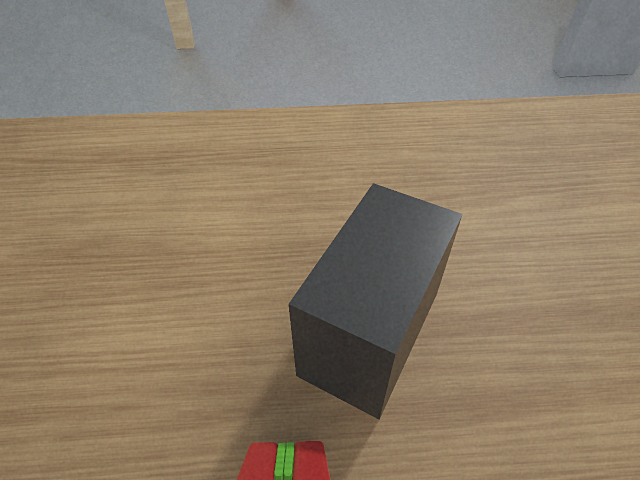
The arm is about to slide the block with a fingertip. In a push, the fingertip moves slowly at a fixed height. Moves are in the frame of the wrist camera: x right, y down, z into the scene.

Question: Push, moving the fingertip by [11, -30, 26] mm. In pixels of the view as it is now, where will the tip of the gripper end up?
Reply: [323, 345]

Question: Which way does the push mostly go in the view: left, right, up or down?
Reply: up

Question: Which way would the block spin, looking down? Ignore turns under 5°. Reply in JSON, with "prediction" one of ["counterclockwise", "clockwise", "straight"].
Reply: {"prediction": "clockwise"}
